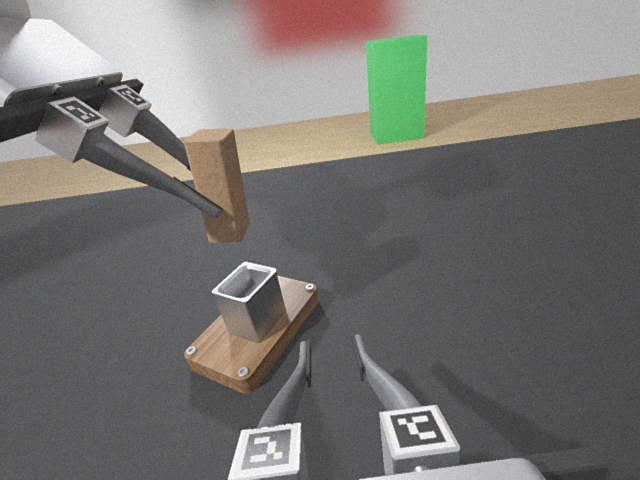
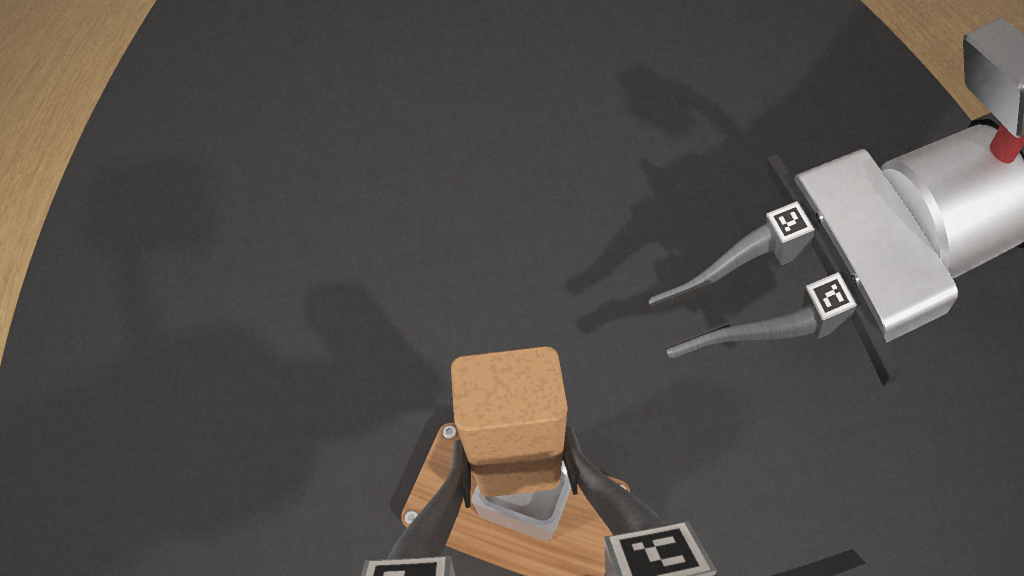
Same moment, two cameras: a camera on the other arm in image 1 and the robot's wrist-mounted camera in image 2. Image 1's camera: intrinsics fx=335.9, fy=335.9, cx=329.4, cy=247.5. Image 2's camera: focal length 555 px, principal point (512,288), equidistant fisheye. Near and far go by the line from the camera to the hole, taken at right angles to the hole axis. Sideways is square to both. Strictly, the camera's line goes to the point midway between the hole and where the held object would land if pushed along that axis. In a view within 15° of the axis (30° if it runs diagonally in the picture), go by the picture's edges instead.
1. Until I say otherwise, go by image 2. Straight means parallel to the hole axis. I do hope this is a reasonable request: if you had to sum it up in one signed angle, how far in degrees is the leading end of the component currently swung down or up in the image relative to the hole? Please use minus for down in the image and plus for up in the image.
-5°
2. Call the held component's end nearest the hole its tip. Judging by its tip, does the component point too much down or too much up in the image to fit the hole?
down
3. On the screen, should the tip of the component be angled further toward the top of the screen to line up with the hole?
Yes
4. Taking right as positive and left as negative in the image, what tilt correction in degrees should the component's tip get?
-2°
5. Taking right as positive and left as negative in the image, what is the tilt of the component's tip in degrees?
2°
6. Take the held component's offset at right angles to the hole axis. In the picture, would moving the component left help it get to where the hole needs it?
No
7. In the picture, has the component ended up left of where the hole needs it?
Yes
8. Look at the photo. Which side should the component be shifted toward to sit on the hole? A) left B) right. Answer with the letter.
B
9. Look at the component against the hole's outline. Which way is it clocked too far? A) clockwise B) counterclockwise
B
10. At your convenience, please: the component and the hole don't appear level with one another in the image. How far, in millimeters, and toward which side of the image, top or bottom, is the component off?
Toward the bottom, 0.7 mm
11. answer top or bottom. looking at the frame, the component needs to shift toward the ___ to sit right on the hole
top
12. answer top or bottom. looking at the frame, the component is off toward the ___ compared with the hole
bottom
